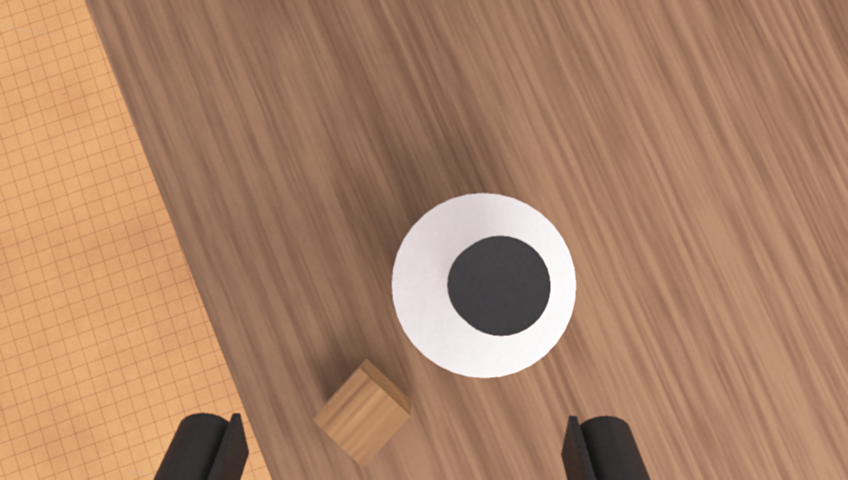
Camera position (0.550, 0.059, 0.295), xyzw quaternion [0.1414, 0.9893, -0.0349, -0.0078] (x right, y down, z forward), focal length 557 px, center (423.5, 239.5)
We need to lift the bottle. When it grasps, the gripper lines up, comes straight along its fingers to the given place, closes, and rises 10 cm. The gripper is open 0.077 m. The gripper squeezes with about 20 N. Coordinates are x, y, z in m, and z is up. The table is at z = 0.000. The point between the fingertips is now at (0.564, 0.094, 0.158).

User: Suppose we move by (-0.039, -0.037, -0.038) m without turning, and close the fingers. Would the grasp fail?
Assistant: No.

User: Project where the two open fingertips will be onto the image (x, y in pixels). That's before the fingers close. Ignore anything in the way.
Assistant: (373, 247) and (615, 249)

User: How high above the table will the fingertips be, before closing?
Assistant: 0.119 m

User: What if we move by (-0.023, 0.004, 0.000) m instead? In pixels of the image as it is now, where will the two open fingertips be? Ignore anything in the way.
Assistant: (342, 420) and (660, 422)

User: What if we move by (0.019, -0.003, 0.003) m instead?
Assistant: (158, 446) and (485, 448)
